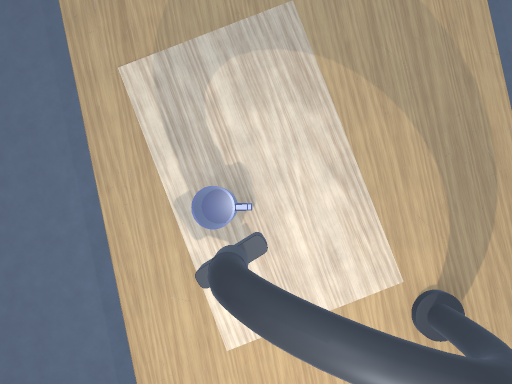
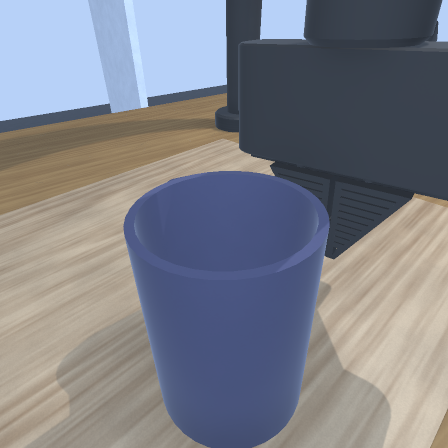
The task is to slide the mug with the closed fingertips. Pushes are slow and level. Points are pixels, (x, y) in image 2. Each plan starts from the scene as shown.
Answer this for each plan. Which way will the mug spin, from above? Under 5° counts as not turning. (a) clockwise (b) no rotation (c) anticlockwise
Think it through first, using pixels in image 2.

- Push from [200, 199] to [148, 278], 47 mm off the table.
Center of mass: [223, 306]
Looking along the push, its line passes 39 mm right of the center of mass.
Pushing on the right turns it counterclockwise.
Answer: c

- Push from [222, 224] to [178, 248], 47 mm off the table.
Center of mass: [223, 306]
Looking along the push, its line passes 45 mm right of the center of mass.
Pushing on the right turns it counterclockwise.
Answer: c
